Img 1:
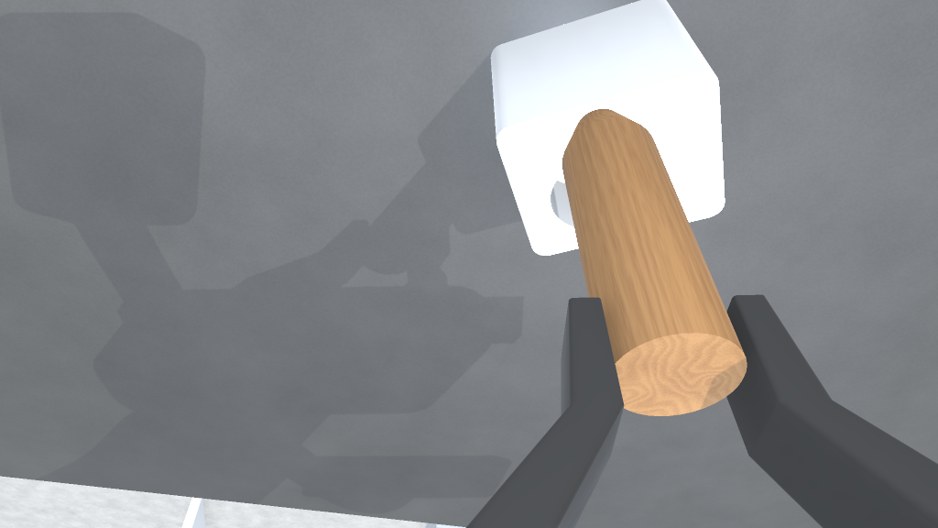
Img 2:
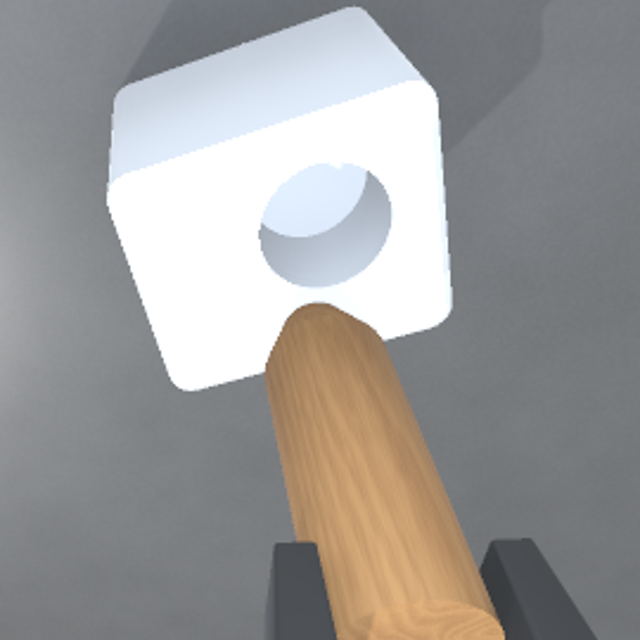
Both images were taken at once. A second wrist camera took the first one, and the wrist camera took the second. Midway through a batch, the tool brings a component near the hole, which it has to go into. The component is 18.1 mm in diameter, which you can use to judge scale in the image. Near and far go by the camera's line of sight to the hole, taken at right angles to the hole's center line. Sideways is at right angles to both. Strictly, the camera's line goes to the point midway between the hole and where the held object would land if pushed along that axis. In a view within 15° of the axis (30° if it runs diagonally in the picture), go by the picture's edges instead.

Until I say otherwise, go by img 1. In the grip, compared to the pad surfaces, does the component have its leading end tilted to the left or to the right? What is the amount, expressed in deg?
0°

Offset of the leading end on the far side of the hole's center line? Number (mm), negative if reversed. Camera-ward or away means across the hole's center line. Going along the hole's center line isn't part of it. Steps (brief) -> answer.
Img 1: leading end at (599, 130), hole at (592, 196)
Img 2: leading end at (313, 330), hole at (324, 228)
Let g be the gap along the axis, d the offset away from img 1's camera, and s the offset to the right in img 1
s ≈ 5.1 mm
In img 1 it looks -12.7 mm out along the axis: 0.62 g + 0.79 d - 0.02 s = -12.7
In img 2 it looks 13.7 mm out along the axis: 0.46 g - 0.88 d - 0.11 s = 13.7
Solving: g = 0.2 mm, d = -16.1 mm
Final answer: -16.1
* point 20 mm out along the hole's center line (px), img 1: (607, 255)
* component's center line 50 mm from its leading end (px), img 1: (654, 307)
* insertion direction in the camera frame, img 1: [0.00, -0.68, 0.73]
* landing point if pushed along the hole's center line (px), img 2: (313, 330)
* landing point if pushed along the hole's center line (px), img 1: (599, 130)

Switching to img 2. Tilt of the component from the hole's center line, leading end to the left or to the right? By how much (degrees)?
0°
